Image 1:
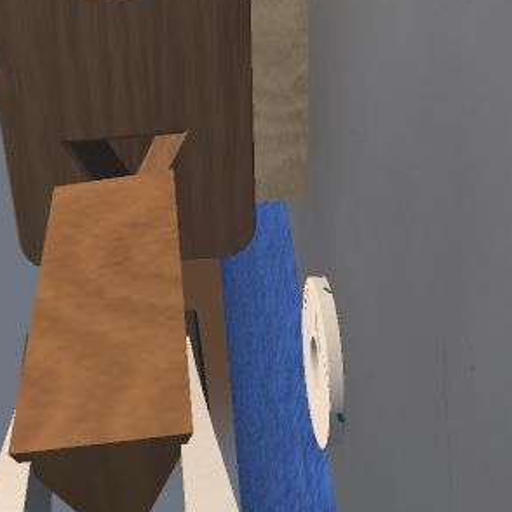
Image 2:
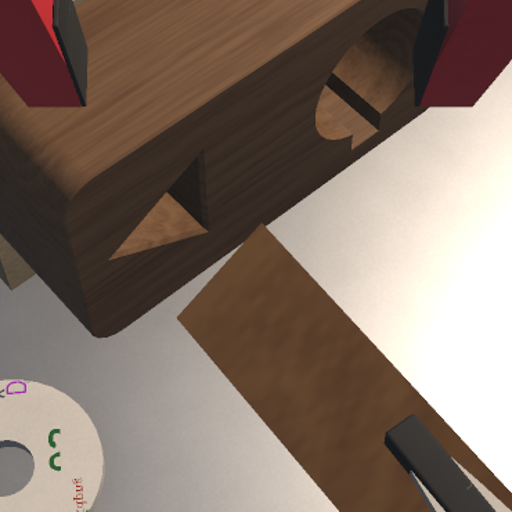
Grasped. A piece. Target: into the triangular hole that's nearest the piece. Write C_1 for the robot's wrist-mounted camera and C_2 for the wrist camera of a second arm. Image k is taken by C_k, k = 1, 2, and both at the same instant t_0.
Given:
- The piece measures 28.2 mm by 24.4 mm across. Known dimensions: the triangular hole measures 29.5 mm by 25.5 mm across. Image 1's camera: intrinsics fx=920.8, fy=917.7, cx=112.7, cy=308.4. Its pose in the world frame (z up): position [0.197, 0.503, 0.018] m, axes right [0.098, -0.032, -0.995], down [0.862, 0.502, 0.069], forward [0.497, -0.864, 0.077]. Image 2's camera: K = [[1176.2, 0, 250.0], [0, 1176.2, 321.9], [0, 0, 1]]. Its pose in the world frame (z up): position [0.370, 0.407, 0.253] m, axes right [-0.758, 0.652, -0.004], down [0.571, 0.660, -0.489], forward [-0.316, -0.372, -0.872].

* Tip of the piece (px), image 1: (119, 209)
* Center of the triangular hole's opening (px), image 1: (126, 170)
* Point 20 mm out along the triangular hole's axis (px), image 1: (125, 201)
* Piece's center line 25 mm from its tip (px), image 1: (117, 262)
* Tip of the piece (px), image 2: (235, 276)
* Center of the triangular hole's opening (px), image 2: (174, 214)
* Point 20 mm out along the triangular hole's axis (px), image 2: (230, 270)
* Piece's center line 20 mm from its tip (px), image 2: (292, 339)
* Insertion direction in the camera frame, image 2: [-0.65, -0.66, 0.37]
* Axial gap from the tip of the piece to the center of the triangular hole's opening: 22 mm
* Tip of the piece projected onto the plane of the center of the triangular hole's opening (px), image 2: (171, 212)
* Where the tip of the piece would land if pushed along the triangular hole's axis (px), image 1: (121, 173)
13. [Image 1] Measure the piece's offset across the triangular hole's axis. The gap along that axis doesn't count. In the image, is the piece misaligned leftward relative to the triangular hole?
Yes
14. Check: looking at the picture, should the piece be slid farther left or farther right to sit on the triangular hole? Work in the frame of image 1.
Farther right
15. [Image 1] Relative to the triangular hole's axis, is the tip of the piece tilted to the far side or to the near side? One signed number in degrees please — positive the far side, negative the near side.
-3
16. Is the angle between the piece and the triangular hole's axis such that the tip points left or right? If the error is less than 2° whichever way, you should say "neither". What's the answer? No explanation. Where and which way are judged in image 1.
neither
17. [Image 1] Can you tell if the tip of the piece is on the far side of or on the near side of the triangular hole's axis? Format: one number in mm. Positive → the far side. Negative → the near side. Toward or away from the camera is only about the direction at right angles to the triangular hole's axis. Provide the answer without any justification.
+1
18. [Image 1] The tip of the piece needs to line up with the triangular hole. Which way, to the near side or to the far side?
Near side
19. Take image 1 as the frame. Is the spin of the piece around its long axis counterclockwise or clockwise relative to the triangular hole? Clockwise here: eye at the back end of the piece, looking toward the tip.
Counterclockwise
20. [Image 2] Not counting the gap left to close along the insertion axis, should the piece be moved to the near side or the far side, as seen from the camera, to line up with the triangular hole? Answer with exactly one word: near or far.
far
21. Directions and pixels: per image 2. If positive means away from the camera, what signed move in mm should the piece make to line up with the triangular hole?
+2 mm
